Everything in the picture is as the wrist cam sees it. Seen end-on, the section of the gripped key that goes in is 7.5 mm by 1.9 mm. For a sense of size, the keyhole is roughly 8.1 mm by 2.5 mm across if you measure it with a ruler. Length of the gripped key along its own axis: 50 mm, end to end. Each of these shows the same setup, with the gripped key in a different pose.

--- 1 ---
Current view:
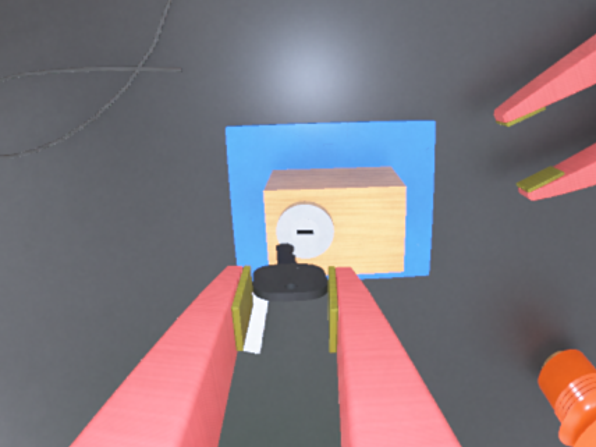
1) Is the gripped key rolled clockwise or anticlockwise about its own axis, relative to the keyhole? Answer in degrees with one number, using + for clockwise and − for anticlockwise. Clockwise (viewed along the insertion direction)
+2

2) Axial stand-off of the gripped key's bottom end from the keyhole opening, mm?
24.9 mm

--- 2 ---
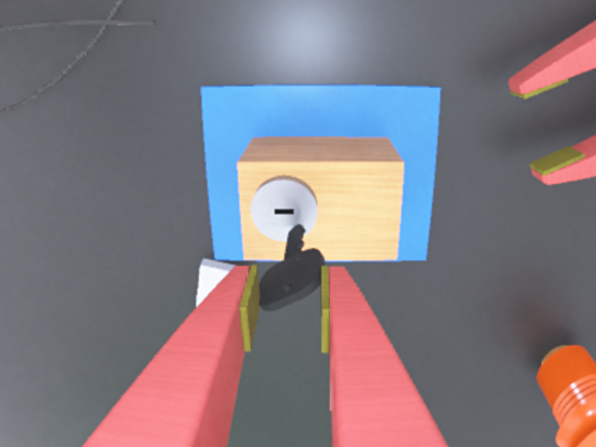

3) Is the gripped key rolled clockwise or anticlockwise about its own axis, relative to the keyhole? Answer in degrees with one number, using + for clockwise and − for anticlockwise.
-30

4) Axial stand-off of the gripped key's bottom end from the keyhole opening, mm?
0.6 mm

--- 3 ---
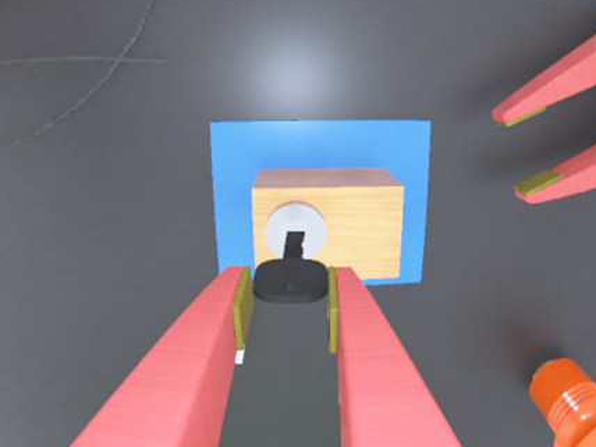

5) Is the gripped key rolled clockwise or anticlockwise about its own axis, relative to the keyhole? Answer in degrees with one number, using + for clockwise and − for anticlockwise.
0

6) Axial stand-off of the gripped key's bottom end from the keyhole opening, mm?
11.2 mm

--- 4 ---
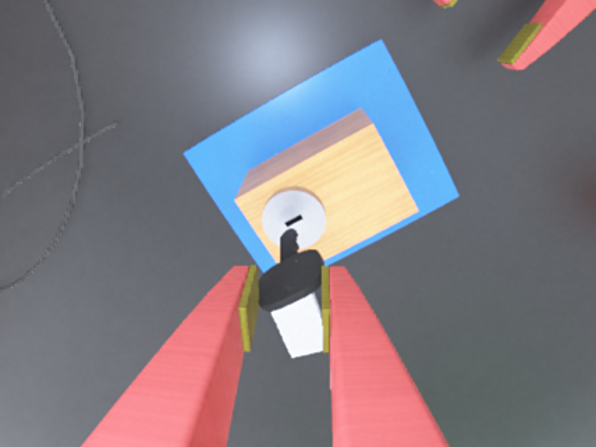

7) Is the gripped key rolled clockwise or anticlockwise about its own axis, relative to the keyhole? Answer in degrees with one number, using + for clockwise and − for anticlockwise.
+1

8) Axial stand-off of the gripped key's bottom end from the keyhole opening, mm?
7.4 mm

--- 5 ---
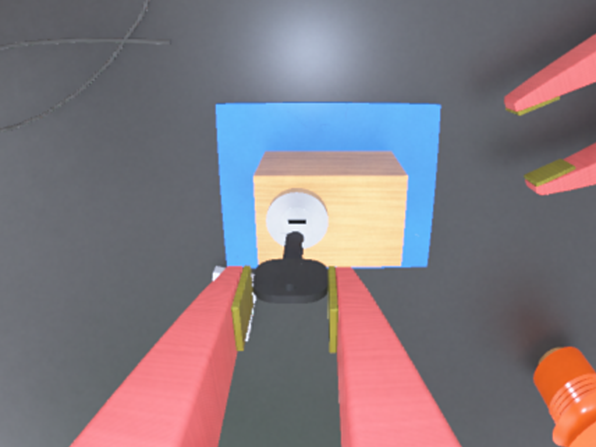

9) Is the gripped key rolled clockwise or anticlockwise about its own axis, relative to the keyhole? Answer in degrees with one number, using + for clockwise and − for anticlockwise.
0

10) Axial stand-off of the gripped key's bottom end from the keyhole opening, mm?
12.1 mm

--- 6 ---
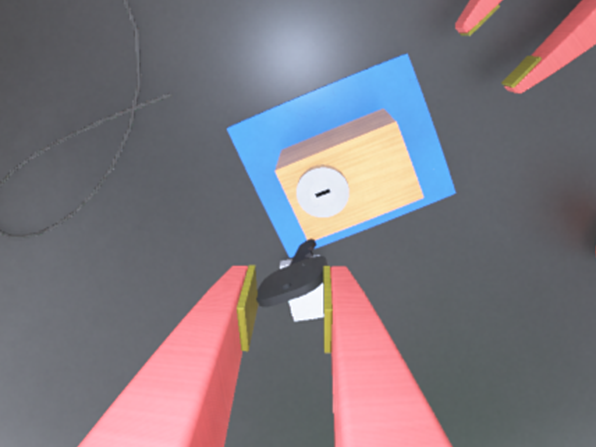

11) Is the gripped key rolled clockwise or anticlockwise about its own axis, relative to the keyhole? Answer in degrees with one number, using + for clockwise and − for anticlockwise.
-2

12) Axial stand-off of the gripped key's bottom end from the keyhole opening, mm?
49.5 mm

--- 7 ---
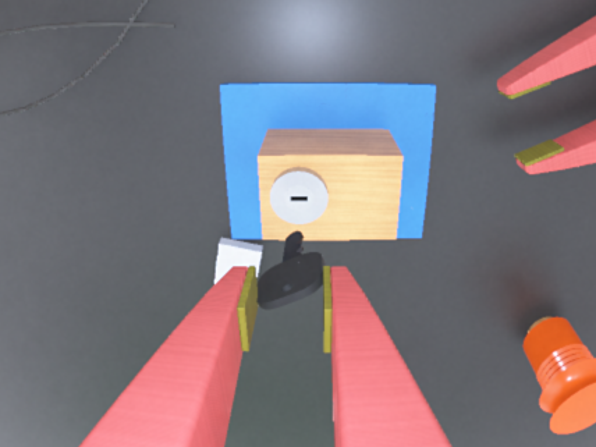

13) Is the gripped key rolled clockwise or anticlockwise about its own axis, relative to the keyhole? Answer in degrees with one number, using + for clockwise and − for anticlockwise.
-24

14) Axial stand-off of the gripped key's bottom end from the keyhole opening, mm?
28.1 mm
